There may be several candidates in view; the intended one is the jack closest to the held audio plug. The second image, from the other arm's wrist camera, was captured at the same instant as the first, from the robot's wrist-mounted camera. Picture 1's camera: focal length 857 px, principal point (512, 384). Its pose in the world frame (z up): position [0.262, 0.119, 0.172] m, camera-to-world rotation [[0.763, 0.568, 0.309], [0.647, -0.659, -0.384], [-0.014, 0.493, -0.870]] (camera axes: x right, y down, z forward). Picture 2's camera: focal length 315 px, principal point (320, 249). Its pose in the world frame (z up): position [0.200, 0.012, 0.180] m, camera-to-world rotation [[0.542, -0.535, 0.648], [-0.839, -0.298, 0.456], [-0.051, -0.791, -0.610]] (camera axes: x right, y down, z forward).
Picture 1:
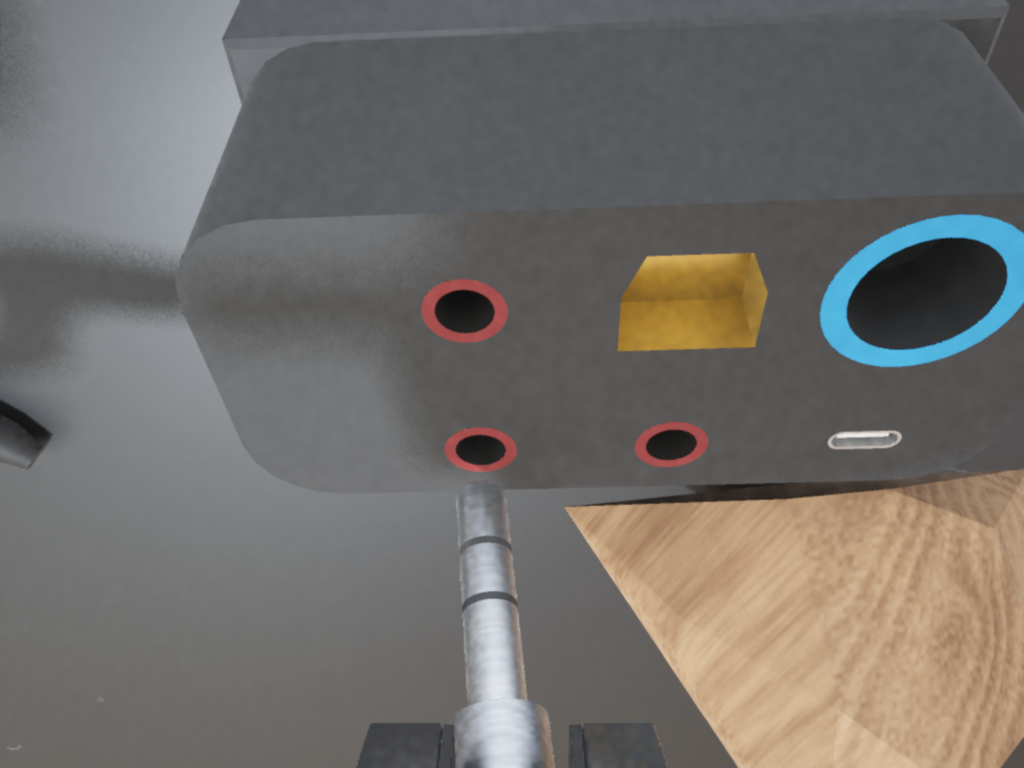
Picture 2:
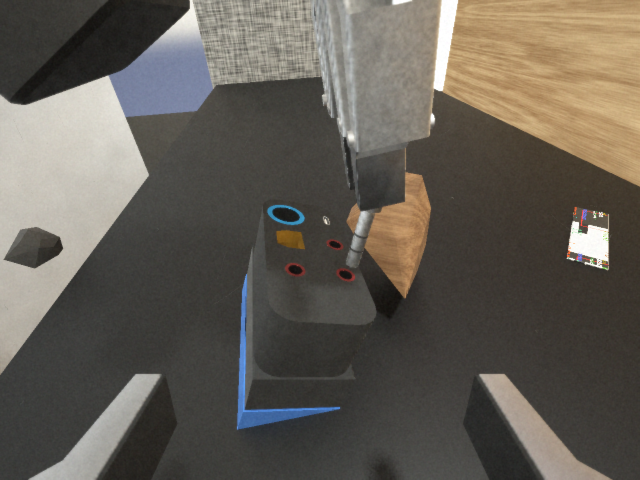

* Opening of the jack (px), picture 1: (480, 450)
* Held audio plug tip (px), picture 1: (480, 491)
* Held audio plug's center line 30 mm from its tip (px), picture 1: (499, 721)
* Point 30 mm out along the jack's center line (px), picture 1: (474, 668)
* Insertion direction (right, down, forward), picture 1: [0.00, -0.74, 0.67]
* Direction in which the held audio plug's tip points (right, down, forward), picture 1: [-0.09, -0.71, 0.70]
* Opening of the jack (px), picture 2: (345, 274)
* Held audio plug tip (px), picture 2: (351, 265)
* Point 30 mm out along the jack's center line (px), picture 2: (367, 222)
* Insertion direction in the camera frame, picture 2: [-0.27, 0.80, 0.54]
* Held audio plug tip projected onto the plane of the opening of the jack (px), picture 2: (347, 274)
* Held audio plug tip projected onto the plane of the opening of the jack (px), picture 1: (481, 454)
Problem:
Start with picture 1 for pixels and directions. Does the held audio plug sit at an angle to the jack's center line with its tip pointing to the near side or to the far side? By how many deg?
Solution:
Far side, 3°
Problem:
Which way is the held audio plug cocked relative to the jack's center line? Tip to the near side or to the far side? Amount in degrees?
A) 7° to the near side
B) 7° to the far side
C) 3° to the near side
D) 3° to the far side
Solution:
D
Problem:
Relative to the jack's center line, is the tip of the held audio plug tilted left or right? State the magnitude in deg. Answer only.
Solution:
Left, 5°
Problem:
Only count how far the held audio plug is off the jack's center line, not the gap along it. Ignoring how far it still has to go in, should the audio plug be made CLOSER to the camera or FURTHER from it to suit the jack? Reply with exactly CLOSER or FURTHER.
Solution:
CLOSER
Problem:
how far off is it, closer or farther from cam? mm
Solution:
farther, 1.0 mm
